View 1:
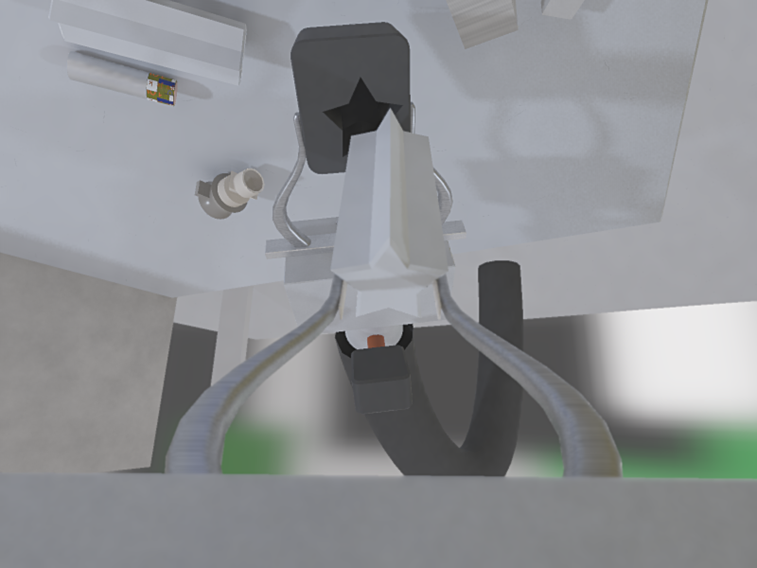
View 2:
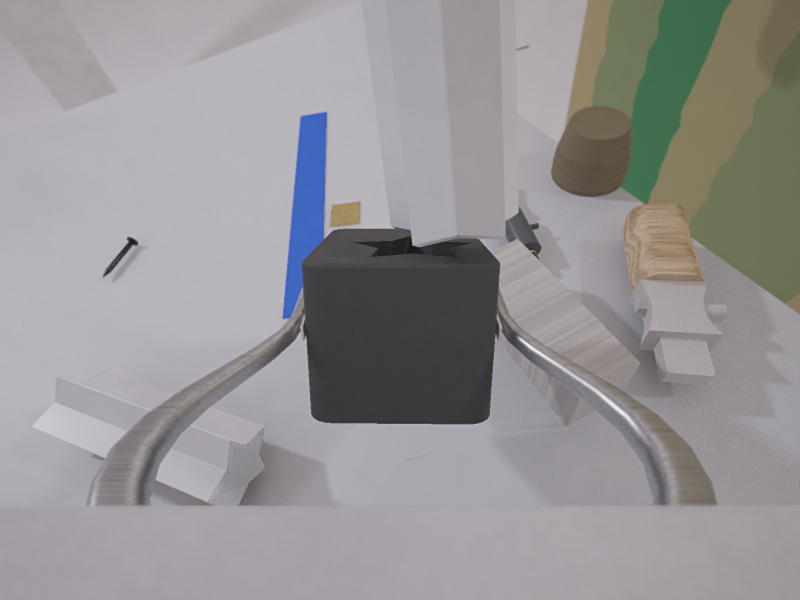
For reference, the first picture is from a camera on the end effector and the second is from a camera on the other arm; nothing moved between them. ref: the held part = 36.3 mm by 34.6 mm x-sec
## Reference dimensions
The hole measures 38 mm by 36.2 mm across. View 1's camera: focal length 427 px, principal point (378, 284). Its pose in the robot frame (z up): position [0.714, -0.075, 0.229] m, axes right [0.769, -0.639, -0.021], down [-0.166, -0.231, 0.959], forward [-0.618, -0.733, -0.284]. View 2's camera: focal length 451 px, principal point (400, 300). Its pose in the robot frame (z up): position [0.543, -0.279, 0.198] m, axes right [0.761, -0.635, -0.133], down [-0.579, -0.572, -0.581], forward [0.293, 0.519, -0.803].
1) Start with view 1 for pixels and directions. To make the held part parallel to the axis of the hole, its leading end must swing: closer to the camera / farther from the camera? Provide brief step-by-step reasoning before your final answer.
If it were straight, the held part would be seen about 20° from end-on
It's seen about 25° from end-on
Its rear end leans 25 - 20 = 5° farther from the camera, so its leading end points closer to the camera
Answer: Farther
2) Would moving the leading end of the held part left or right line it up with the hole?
Left
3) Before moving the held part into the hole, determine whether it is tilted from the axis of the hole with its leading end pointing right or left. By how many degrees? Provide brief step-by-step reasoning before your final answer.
Leading end at (389, 147)
50 mm back along its center line: (389, 203)
If it were straight, that would be at (404, 190)
The difference has a component of 18.0 px left
At about 2.56 px/mm, that's 18.0 / 2.56 = 7.0 mm
Its rear end leans asin(7.0 / 50) = 8° that way, so its leading end points right
Answer: 8° right
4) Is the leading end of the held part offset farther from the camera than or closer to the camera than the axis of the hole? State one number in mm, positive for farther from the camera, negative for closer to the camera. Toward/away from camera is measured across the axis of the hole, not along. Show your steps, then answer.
View 1: leading end at (389, 147), hole at (363, 122)
View 2: leading end at (455, 228), hole at (413, 246)
Let g be the gap along the axis, d the offset away from view 1's camera, and s the offset to the right in view 1
s ≈ 8.6 mm
In view 1 it looks 13.8 mm out along the axis: 0.28 g + 0.96 d - 0.07 s = 13.8
In view 2 it looks 4.8 mm out along the axis: 0.98 g - 0.18 d + 0.04 s = 4.8
Solving: g = 6.9 mm, d = 13.0 mm
Answer: 13.0
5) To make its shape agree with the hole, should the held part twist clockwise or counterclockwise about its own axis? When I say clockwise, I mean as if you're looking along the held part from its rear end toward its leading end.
Counterclockwise
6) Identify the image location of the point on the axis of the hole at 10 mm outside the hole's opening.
(365, 128)
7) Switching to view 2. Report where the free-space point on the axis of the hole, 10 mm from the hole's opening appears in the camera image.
(413, 212)
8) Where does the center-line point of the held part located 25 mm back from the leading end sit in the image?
(448, 132)
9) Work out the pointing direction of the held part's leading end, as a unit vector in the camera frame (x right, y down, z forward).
[0.12, 0.91, 0.40]
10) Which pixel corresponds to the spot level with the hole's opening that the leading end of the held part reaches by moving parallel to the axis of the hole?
(454, 253)
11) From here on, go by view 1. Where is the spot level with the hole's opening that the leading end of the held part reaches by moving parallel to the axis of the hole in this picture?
(388, 142)
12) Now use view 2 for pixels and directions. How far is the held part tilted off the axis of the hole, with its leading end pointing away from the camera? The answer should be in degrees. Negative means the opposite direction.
7
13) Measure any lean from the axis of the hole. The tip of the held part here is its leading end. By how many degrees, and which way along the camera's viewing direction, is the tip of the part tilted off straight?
7° away from the camera
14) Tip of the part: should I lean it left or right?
Left.
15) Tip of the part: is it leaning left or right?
Right.
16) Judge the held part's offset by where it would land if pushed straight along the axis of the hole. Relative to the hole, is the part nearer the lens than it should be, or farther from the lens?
Nearer
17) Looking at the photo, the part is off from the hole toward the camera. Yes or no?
Yes
